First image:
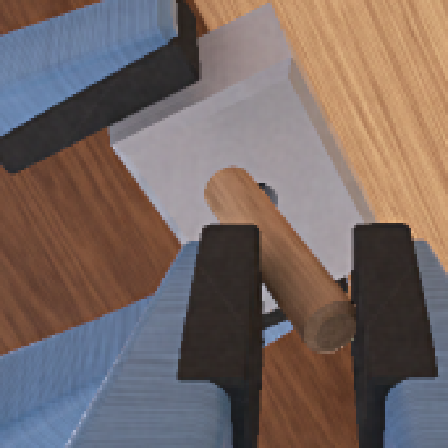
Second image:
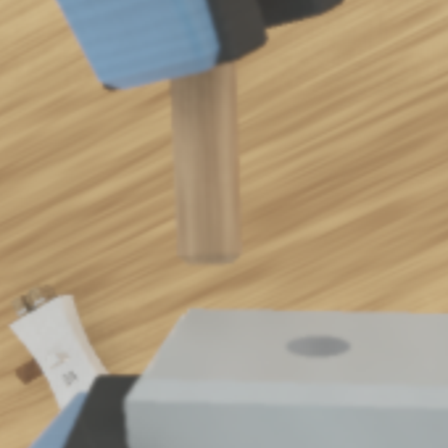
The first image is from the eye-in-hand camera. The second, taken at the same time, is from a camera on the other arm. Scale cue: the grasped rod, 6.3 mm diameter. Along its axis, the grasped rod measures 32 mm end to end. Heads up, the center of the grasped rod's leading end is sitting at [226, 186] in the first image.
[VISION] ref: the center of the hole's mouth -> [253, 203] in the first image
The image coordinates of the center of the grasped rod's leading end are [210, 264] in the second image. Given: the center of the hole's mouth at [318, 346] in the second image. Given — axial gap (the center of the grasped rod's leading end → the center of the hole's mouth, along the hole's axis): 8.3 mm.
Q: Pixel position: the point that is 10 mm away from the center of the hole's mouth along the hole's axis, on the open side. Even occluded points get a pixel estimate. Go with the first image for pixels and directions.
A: [267, 250]
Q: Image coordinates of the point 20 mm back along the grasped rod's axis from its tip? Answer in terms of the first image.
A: [290, 271]
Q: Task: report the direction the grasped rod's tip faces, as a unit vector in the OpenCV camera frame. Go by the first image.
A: [-0.41, -0.53, 0.74]
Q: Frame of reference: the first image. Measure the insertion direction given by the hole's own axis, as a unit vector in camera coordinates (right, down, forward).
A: [-0.22, -0.66, 0.72]
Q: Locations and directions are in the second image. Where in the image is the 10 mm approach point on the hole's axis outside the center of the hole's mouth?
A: [317, 248]
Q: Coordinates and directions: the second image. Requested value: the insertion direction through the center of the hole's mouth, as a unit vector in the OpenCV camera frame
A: [0.00, 0.93, 0.37]
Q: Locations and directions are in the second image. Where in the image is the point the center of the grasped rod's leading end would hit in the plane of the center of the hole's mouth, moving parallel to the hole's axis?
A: [213, 345]
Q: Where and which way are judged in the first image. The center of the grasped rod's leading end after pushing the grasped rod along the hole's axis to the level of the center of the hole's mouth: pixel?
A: [216, 148]
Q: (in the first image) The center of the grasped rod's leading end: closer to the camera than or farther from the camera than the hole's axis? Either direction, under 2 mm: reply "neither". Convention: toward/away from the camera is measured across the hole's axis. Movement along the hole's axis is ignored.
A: closer
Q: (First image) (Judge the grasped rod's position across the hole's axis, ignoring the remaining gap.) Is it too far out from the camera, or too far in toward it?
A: Too far in toward the camera, 10.1 mm.
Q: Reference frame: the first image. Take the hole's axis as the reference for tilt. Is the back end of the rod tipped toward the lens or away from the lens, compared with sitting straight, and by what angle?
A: Toward the lens, 5°
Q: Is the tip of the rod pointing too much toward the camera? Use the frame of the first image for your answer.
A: No
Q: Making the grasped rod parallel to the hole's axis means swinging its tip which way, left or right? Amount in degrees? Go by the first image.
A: 13° right
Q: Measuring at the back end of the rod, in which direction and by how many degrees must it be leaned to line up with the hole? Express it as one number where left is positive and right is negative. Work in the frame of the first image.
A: +13°
